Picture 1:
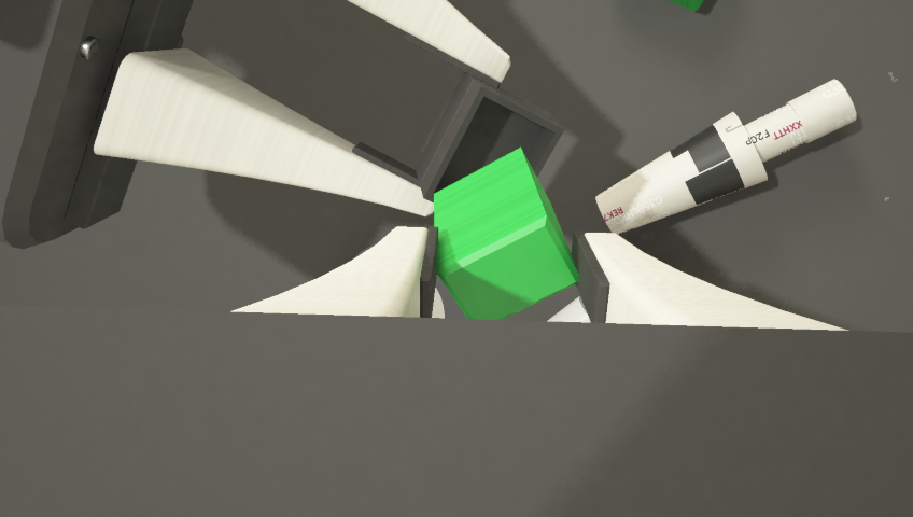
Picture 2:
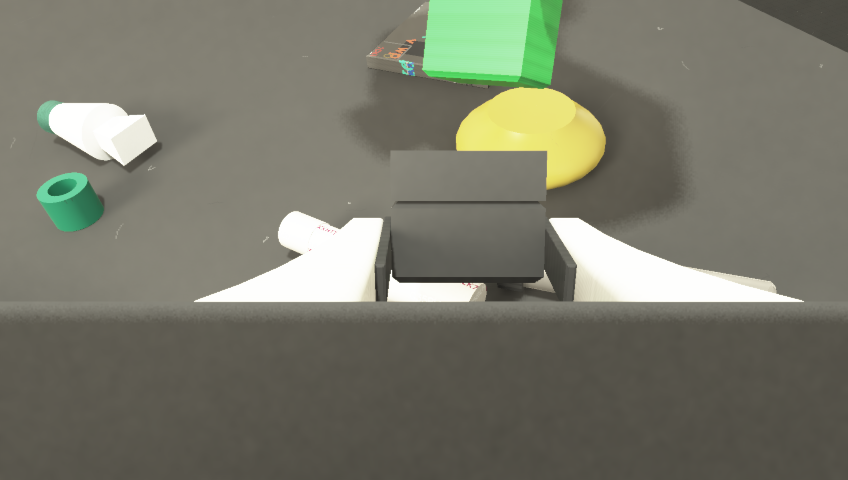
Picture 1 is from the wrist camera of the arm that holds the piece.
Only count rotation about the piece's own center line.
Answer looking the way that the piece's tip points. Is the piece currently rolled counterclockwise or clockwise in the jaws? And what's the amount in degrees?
31° counterclockwise

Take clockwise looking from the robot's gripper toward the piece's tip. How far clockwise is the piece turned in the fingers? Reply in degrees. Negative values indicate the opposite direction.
-31

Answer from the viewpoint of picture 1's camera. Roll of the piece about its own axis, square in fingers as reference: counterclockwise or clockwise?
Counterclockwise
